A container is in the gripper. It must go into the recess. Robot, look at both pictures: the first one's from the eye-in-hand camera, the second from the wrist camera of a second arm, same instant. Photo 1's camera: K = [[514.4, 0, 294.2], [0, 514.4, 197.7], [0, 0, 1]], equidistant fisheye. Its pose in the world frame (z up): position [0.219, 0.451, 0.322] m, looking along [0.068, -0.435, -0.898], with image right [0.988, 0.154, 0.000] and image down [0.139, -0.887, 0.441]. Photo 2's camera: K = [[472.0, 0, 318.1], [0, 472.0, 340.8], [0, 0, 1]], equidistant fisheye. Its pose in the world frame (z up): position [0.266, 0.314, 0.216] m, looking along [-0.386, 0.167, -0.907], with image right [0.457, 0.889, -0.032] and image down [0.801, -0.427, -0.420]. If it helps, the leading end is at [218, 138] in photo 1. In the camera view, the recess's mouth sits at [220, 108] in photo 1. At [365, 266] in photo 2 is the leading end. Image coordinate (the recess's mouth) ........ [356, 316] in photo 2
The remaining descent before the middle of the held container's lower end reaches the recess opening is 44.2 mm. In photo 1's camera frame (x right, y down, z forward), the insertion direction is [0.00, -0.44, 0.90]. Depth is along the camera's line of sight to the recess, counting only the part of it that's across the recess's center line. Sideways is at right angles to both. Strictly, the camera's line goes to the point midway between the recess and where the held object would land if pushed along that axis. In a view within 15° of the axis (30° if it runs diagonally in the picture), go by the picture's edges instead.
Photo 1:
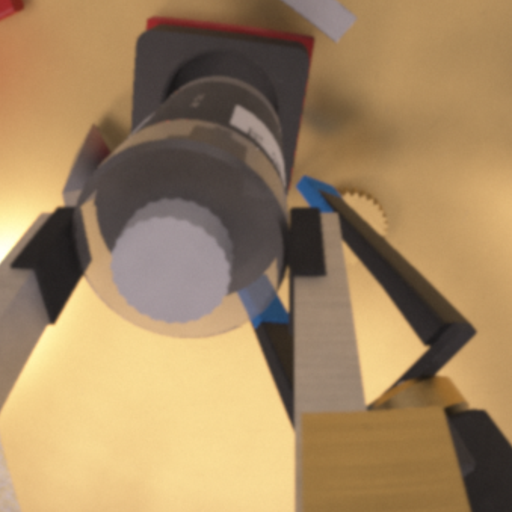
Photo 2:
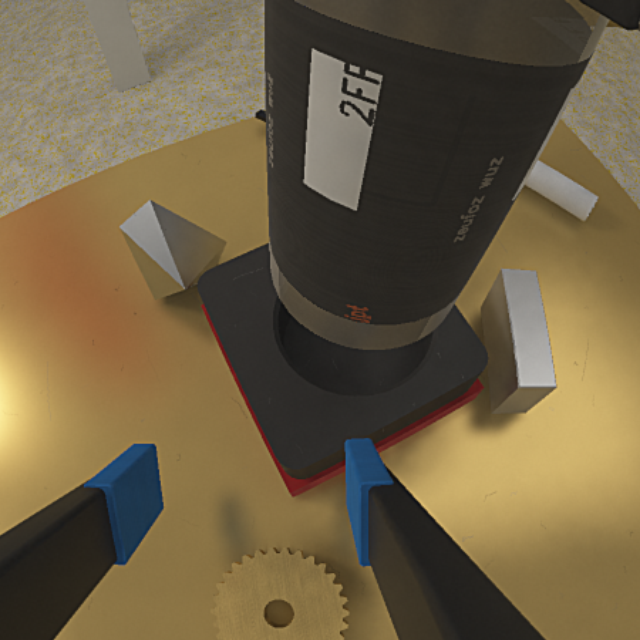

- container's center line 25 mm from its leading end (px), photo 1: [212, 152]
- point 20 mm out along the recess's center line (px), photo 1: [215, 119]
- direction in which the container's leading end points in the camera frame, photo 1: [-0.05, -0.36, 0.93]
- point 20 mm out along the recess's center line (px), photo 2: [358, 291]
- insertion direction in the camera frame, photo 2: [0.03, 0.42, 0.91]
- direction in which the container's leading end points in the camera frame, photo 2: [-0.06, 0.43, 0.90]
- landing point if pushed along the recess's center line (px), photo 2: [359, 327]
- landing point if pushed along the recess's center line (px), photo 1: [229, 112]

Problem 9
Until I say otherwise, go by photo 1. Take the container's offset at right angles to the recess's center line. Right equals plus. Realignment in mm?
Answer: -5.3 mm

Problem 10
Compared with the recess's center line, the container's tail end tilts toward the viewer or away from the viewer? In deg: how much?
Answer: 5 deg toward

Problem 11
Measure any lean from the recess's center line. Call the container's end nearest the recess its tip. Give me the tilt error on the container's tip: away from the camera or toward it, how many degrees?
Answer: Away from the camera, 5°
